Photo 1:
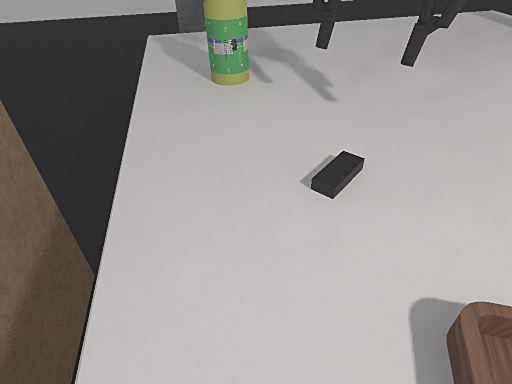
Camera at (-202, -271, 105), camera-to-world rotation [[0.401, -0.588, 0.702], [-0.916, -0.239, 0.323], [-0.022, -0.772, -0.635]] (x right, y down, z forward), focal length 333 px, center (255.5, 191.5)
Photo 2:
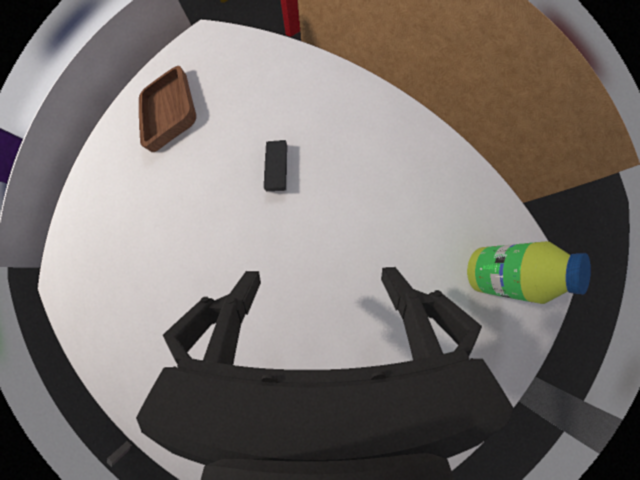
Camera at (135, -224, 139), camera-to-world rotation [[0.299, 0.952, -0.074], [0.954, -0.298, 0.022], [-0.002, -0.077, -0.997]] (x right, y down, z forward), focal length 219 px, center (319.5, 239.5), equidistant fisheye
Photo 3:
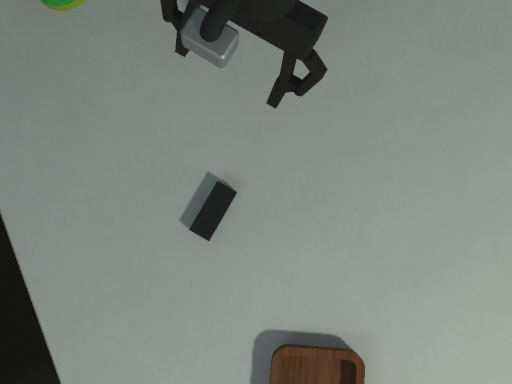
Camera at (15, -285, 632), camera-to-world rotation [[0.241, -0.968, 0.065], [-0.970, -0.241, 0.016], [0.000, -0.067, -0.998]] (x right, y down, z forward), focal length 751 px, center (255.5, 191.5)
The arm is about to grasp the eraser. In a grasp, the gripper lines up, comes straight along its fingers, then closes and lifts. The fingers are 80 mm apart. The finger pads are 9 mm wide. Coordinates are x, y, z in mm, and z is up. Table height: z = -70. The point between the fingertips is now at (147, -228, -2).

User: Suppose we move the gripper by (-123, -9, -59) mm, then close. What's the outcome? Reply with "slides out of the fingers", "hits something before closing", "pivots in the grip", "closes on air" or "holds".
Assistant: holds

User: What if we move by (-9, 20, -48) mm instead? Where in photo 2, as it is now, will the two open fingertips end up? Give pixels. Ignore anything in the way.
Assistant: (293, 255) and (384, 252)

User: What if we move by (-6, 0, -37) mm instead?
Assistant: (270, 266) and (367, 263)

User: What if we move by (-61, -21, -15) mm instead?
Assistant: (221, 206) and (323, 200)

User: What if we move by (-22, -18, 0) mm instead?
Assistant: (227, 252) and (345, 250)
